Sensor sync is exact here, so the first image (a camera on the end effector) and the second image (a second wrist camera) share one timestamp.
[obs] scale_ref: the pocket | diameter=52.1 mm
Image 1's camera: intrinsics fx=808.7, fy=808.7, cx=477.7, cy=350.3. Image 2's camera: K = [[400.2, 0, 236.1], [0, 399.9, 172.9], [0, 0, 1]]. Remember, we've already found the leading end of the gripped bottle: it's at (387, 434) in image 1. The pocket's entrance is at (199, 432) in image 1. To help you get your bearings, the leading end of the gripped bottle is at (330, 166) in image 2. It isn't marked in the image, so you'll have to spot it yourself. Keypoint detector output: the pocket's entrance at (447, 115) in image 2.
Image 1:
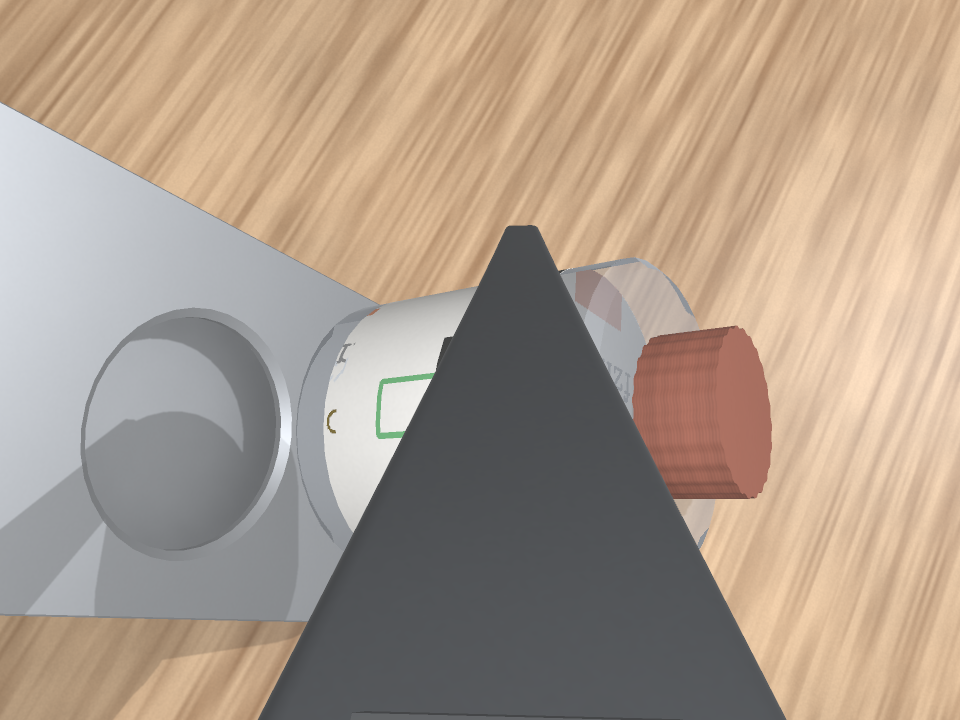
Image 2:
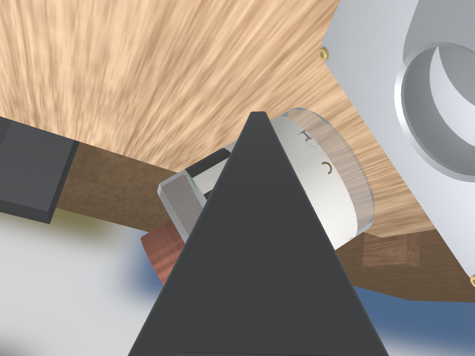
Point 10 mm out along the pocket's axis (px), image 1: (230, 435)
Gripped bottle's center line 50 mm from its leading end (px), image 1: (624, 419)
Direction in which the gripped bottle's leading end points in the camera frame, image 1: [-0.81, 0.11, 0.57]
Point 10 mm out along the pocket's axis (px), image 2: (427, 125)
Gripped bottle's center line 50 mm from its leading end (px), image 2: (209, 239)
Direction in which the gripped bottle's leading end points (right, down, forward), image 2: [0.85, -0.50, 0.16]
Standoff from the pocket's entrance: 51 mm
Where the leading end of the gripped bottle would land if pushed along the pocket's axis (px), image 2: (439, 113)
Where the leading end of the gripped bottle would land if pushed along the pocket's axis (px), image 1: (211, 423)

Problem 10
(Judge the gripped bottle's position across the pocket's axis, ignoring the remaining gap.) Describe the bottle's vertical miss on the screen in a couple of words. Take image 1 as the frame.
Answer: Too far up

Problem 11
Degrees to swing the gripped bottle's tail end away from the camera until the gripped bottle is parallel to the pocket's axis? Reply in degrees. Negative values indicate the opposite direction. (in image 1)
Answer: +3

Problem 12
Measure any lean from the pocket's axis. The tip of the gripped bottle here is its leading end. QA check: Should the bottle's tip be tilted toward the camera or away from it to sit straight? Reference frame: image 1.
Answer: The tip should be tilted 3° toward the camera.

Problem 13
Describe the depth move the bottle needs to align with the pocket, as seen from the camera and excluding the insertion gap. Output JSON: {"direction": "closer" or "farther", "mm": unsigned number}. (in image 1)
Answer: {"direction": "closer", "mm": 3}

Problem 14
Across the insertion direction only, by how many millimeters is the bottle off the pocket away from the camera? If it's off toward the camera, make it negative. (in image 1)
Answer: +3 mm
